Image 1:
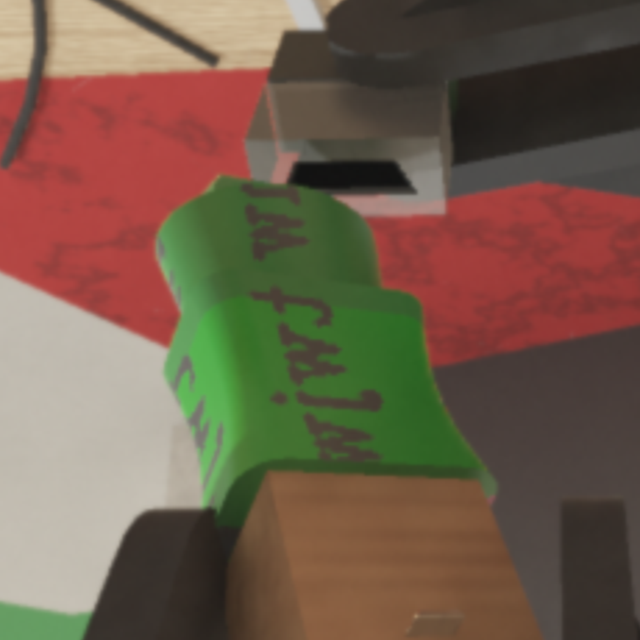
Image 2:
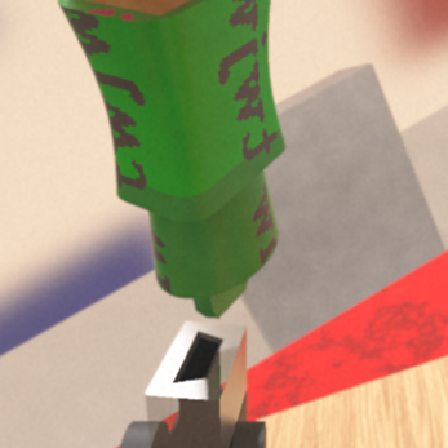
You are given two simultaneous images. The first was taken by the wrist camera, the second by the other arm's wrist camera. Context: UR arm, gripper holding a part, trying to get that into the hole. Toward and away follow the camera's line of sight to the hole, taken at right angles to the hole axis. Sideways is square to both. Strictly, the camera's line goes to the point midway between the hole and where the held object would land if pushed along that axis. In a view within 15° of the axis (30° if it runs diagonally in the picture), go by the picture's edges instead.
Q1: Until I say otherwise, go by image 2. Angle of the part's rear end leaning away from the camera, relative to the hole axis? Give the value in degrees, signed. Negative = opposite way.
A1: -19
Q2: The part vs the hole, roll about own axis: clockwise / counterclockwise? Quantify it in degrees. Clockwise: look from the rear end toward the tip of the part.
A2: 26° clockwise
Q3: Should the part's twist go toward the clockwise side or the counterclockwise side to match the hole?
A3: counterclockwise
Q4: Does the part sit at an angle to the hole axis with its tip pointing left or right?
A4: right
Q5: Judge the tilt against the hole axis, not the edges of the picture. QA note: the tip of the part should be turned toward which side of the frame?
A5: Left
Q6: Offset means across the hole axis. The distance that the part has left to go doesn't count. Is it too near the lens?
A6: No
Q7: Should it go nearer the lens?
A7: Yes
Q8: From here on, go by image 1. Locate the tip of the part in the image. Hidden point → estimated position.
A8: [251, 187]
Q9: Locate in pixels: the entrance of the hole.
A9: [347, 178]
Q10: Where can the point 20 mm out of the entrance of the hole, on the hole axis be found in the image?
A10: [317, 308]
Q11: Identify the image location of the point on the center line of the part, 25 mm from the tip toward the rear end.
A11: [302, 359]
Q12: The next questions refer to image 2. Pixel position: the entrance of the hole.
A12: [200, 356]
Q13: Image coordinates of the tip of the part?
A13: [227, 302]
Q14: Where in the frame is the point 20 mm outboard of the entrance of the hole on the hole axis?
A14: [193, 216]
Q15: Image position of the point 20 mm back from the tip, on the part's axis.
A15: [208, 187]
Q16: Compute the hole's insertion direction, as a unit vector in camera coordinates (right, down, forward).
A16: [-0.02, 0.90, 0.43]
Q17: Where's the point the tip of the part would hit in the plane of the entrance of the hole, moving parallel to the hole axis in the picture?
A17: [228, 328]
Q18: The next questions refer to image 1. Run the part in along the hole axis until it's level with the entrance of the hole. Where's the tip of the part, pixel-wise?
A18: [260, 162]
